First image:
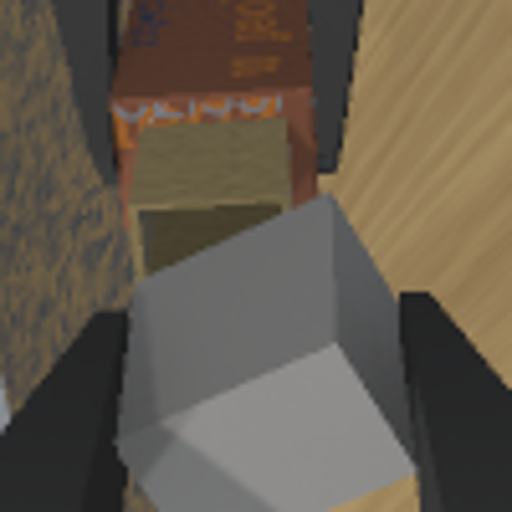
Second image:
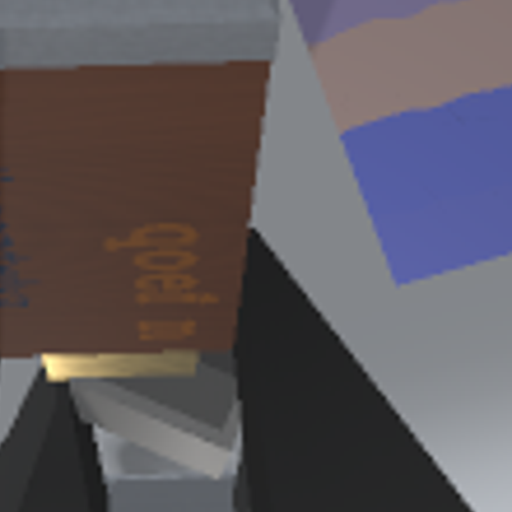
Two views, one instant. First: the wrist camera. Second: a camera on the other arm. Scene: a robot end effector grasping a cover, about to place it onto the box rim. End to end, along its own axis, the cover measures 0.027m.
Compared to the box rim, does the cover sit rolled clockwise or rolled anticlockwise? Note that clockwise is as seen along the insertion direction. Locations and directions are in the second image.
Anticlockwise

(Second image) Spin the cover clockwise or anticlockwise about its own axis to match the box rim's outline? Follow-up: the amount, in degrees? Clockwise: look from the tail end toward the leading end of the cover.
25° clockwise

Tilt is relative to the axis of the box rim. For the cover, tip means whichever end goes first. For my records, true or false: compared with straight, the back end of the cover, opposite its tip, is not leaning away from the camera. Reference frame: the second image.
False

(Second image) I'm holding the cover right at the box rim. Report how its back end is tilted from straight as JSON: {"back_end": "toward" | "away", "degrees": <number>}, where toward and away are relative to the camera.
{"back_end": "away", "degrees": 3}

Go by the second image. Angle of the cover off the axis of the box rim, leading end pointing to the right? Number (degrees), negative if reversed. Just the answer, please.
1

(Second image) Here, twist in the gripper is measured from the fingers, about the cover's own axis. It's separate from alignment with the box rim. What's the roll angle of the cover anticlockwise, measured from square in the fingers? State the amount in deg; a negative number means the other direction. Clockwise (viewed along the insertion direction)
25

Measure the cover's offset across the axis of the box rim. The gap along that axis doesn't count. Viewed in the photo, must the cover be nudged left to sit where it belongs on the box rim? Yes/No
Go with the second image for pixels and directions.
Yes

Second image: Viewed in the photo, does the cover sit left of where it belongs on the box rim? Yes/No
No
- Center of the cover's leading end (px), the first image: (269, 293)
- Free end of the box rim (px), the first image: (212, 245)
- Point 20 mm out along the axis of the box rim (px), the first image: (207, 338)
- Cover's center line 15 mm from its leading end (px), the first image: (267, 379)
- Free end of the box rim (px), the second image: (121, 332)
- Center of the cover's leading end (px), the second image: (173, 359)
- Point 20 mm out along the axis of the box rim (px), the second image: (126, 374)
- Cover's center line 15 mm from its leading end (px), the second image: (170, 382)
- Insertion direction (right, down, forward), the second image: [0.01, -0.40, -0.92]
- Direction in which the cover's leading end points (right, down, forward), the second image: [0.04, -0.35, -0.94]
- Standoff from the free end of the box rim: 12.3 mm
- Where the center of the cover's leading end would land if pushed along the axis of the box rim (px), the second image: (173, 333)
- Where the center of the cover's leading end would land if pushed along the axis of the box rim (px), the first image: (269, 239)

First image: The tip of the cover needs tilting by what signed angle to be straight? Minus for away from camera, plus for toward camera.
-3°
